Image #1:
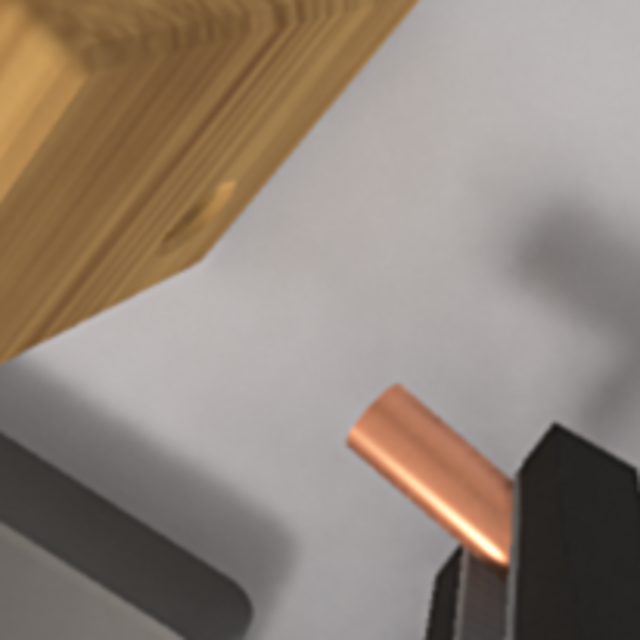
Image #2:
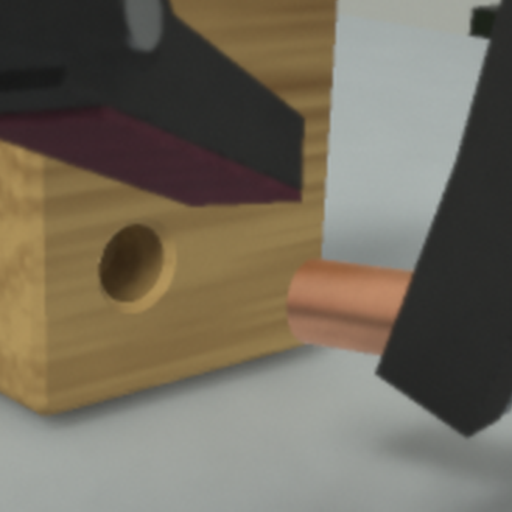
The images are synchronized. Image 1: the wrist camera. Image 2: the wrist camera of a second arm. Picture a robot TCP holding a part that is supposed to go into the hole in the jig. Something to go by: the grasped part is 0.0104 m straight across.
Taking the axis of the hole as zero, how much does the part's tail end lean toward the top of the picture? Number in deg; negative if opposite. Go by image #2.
10
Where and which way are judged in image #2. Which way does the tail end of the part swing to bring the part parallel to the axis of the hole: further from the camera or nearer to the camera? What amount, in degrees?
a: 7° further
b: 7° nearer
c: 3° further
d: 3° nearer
b
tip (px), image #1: [373, 414]
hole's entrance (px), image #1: [196, 219]
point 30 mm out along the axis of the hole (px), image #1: [366, 396]
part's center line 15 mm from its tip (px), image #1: [463, 492]
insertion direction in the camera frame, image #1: [-0.68, -0.71, -0.17]
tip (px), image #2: [312, 301]
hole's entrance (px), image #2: [137, 266]
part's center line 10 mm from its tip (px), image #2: [381, 311]
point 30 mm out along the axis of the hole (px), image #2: [289, 327]
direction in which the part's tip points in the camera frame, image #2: [-0.82, -0.17, 0.54]
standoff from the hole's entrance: 32.3 mm
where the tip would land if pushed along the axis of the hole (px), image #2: [145, 237]
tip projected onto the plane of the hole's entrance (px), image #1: [186, 219]
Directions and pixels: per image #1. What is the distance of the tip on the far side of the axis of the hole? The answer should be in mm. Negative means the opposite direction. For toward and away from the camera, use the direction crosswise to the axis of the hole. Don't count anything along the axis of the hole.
-3.9
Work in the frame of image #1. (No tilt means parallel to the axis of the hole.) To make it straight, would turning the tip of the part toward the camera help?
Yes
